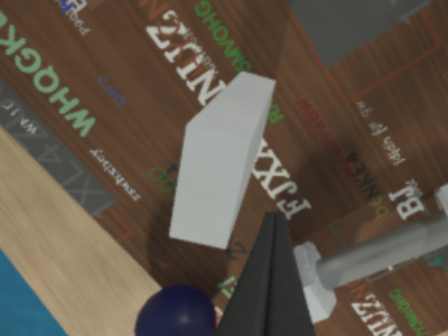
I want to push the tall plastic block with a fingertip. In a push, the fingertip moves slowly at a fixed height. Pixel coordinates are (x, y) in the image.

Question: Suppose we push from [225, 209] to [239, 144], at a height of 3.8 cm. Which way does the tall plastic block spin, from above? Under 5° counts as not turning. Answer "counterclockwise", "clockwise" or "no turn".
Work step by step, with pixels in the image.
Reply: In the image, it goes mostly up.
The center of mass is at [235, 139]. Projected to the push's height, it's at [242, 125].
The push's line passes through the center of mass.
Pushing up, through the center of mass, slides it with almost no turn.
Answer: no turn
